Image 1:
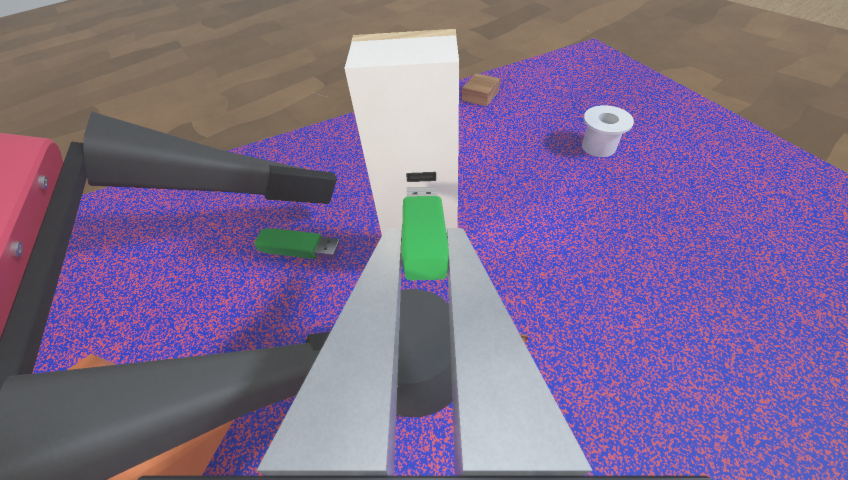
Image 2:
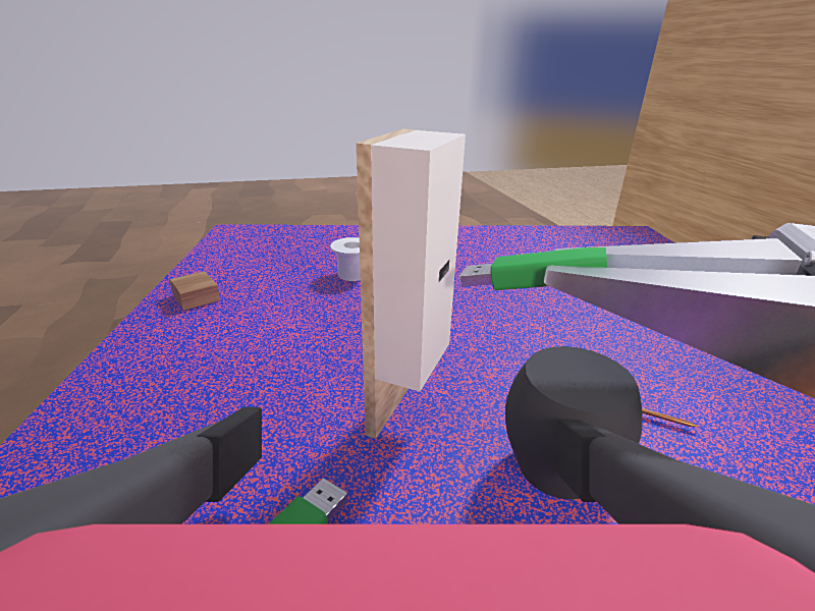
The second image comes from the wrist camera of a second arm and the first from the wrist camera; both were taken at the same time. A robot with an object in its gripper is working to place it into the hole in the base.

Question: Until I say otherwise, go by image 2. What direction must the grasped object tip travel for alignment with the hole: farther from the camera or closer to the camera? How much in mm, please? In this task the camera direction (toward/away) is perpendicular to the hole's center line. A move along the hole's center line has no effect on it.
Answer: 0.4 mm closer
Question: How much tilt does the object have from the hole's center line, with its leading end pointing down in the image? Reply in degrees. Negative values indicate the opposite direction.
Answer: 15
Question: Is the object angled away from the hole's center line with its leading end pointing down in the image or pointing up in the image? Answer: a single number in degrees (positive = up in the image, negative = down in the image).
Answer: -15
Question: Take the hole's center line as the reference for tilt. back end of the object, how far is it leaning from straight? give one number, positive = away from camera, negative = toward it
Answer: -4°
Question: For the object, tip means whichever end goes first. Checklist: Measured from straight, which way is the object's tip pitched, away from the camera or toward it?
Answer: The tip is pitched 4° away from the camera.
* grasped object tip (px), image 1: (421, 191)
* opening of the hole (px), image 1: (421, 177)
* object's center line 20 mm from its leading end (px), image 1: (423, 217)
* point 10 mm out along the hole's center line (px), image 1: (421, 193)
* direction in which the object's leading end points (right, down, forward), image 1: [-0.03, -0.57, 0.82]
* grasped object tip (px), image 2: (463, 276)
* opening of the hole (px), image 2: (444, 270)
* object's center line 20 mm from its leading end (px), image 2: (517, 271)
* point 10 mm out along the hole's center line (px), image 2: (469, 275)
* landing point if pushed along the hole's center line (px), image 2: (444, 272)
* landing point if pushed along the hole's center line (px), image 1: (421, 178)
